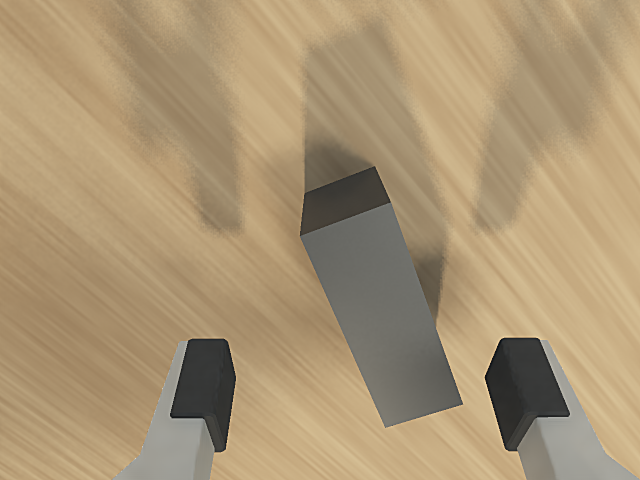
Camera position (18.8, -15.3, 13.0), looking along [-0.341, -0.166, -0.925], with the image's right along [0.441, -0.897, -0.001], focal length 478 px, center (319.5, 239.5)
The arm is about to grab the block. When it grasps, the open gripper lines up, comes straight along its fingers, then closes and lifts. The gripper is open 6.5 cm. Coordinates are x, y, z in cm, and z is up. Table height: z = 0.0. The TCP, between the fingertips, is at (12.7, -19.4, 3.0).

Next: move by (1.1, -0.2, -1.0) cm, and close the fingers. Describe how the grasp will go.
It's held firmly, and lifts cleanly.

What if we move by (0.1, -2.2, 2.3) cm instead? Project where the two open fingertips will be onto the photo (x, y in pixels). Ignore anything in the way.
(313, 460) and (618, 459)

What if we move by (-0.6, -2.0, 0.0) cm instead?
(296, 403) and (544, 403)
